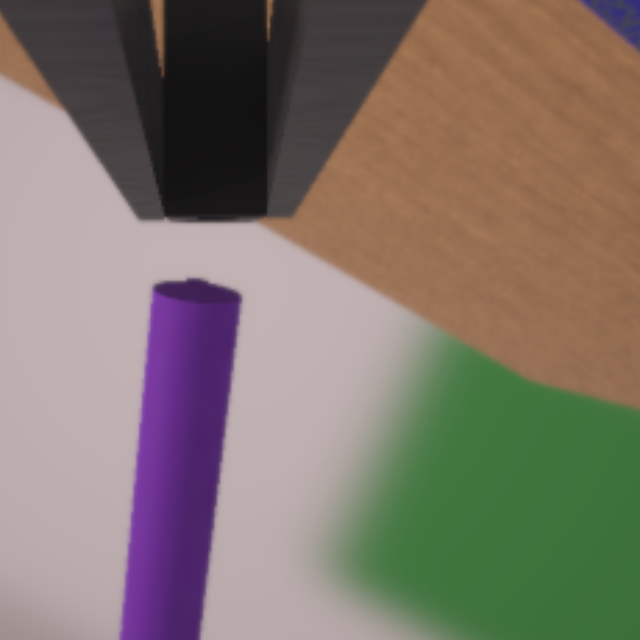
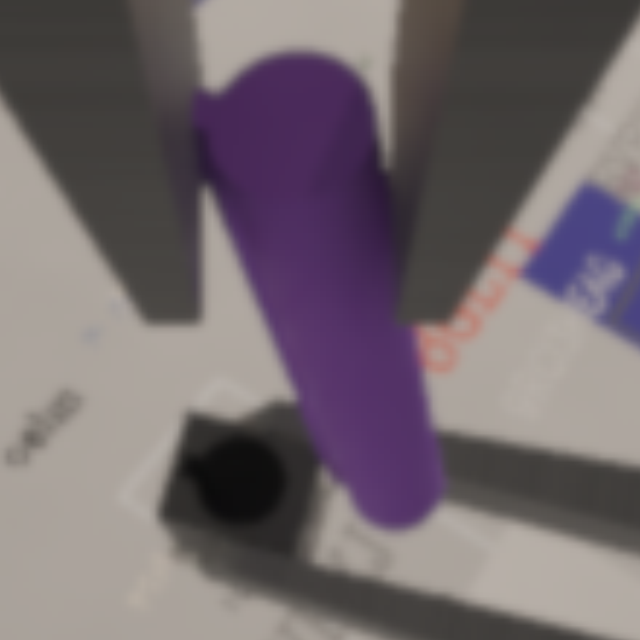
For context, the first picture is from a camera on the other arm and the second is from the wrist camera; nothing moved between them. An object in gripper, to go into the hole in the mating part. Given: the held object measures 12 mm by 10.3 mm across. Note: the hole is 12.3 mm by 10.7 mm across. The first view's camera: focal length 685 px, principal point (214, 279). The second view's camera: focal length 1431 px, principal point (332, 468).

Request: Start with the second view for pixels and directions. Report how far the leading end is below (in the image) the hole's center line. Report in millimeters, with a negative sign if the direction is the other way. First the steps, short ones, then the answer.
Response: Leading end at (395, 485), hole at (240, 480)
Gap along the axis ≈ 8.9 mm
Pushed straight in, it lands at (390, 497)
Its miss has a component of 16.9 px down in the image
Scale that way ≈ 8.73 px/mm
Offset = 16.9 / 8.73 = 1.9 mm
So: 1.9

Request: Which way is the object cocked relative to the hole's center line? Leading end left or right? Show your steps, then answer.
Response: Leading end at (395, 485)
50 mm back along its center line: (338, 283)
If it were straight, that would be at (438, 380)
The difference has a component of 99.3 px left
At about 13.61 px/mm, that's 99.3 / 13.61 = 7.3 mm
Its back end leans asin(7.3 / 50) = 8° that way, so its leading end points right
So: Right

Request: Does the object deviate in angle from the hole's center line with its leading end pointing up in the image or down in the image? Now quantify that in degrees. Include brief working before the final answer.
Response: Leading end at (395, 485)
50 mm back along its center line: (338, 283)
If it were straight, that would be at (438, 380)
The difference has a component of 100.1 px up in the image
At about 13.21 px/mm, that's 100.1 / 13.21 = 7.6 mm
Its back end leans asin(7.6 / 50) = 9° that way, so its leading end points down in the image
So: Down, 9°

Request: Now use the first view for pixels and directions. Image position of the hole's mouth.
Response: (213, 220)

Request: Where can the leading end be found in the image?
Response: (197, 291)

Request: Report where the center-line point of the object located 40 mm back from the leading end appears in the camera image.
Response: (164, 595)

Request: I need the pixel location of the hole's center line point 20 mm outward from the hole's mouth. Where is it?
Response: (214, 363)

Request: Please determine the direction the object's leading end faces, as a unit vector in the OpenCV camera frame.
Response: [0.11, -0.97, -0.22]

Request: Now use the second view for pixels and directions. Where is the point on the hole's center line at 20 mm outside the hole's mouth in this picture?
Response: (231, 448)

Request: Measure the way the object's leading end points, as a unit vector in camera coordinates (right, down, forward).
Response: [0.13, 0.31, 0.94]

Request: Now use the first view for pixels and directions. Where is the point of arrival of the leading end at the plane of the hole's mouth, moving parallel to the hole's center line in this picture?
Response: (196, 213)
